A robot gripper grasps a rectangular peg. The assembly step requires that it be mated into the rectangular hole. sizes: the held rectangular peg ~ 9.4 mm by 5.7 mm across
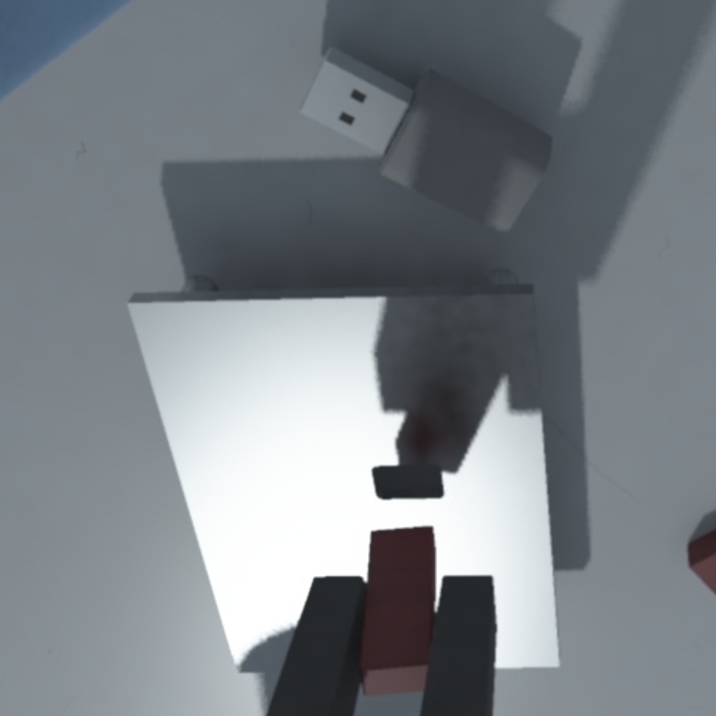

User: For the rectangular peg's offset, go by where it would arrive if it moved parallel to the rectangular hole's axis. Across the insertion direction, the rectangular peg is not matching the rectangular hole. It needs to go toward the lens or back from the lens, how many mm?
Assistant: Toward the lens, 4.4 mm.
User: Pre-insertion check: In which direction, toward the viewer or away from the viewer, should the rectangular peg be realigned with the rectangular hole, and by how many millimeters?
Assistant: Toward the viewer, 4.4 mm
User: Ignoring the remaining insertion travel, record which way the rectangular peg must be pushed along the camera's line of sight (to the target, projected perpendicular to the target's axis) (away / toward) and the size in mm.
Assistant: Toward, 4.4 mm
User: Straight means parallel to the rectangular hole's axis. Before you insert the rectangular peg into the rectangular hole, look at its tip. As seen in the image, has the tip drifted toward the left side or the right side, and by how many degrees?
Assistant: The left side, 6 degrees
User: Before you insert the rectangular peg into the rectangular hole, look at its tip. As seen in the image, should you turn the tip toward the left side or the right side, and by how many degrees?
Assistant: The right side, 6 degrees
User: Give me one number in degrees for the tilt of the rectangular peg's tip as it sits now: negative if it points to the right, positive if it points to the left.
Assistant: +6°
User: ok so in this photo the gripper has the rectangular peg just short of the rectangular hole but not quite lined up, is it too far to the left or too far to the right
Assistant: too far to the right
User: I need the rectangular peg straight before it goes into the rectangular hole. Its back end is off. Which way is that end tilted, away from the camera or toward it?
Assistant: Toward the camera.
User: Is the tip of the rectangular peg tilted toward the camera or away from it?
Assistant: away
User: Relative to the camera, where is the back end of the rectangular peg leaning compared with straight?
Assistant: Toward the camera
